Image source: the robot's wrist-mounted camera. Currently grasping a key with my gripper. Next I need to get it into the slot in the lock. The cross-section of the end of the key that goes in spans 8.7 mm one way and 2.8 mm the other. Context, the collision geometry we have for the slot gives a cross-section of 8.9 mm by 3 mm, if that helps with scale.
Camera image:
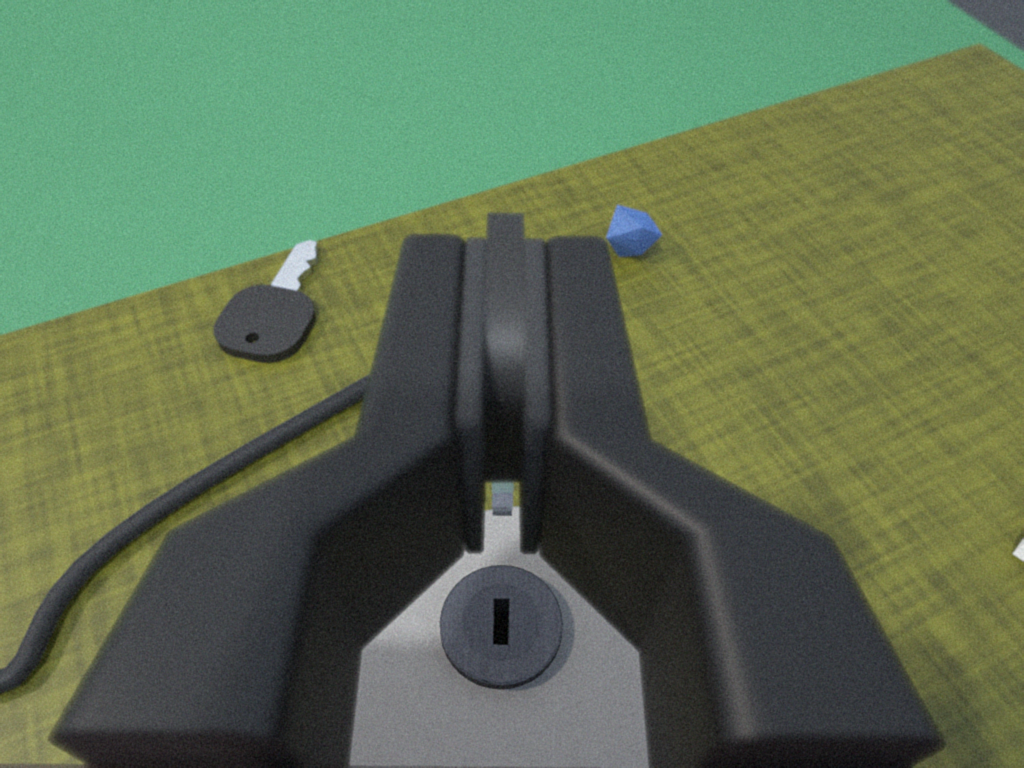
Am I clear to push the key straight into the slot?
Yes. It's lined up and straight, so push it straight in.
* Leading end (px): (502, 507)
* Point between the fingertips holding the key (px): (504, 317)
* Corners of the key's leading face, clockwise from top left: (493, 499), (512, 500), (512, 515), (492, 515)
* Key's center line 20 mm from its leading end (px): (503, 428)
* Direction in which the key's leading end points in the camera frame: [-0.01, 0.62, 0.79]
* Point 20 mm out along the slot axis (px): (501, 575)
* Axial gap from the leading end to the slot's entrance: 43.0 mm
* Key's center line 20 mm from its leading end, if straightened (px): (503, 428)
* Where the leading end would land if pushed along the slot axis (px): (501, 620)
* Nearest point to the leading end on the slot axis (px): (502, 508)
